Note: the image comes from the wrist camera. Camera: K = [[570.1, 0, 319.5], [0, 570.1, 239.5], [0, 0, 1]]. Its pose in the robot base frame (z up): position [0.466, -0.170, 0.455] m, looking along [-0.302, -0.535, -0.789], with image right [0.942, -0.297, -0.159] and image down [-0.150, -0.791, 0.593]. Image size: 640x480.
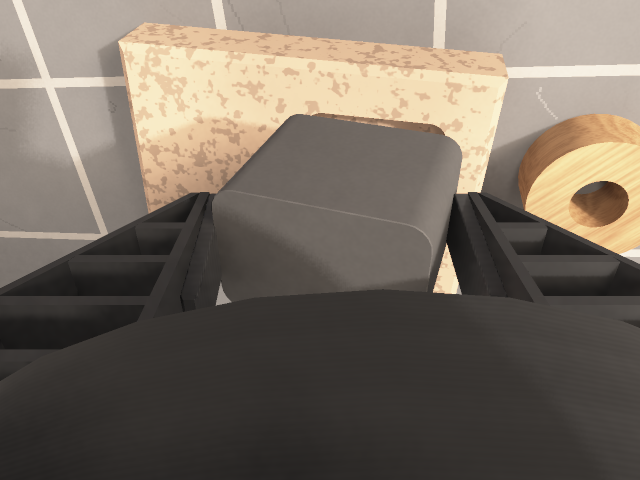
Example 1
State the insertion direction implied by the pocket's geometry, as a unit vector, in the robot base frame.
[0.00, 0.00, -1.00]

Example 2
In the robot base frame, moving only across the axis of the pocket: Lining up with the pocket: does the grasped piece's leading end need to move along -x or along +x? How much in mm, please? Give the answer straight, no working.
5.5 mm -x

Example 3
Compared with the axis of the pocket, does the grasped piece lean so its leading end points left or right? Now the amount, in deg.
10 degrees right

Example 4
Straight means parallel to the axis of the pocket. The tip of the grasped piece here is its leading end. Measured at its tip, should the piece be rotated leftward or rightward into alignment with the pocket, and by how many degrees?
Leftward, 10°

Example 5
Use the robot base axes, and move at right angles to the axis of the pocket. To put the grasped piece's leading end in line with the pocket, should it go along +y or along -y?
-y

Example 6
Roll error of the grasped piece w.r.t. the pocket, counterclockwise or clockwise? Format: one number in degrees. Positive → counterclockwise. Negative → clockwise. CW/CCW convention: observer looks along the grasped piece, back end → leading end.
2

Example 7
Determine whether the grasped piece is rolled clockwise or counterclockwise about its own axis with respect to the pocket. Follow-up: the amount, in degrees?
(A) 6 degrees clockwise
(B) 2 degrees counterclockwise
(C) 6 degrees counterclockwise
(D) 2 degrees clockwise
B

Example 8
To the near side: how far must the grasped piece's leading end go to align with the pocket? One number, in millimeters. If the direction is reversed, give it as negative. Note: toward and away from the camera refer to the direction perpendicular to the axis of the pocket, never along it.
-14.5

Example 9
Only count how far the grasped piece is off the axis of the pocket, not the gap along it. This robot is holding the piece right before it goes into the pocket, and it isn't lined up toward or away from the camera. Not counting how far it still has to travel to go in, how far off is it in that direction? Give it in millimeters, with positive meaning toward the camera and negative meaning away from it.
+14.5 mm

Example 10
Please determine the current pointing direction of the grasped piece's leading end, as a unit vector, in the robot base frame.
[0.17, -0.06, -0.98]

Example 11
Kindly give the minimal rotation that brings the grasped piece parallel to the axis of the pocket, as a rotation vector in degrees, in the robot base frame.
[4, 10, 0]

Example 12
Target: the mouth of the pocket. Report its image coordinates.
(371, 163)

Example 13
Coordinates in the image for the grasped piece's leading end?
(366, 181)

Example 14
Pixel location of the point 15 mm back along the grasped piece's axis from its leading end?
(342, 224)

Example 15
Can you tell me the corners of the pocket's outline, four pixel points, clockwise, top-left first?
(304, 111), (449, 125), (433, 211), (302, 196)

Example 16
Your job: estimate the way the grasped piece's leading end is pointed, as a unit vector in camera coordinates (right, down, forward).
[0.33, -0.56, 0.76]

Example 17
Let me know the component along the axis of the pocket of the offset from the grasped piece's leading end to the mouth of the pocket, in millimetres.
32.8

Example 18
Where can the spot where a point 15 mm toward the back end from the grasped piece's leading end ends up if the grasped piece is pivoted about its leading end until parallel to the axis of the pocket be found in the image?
(358, 227)

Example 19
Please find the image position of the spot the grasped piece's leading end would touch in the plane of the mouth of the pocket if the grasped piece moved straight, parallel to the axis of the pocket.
(379, 109)
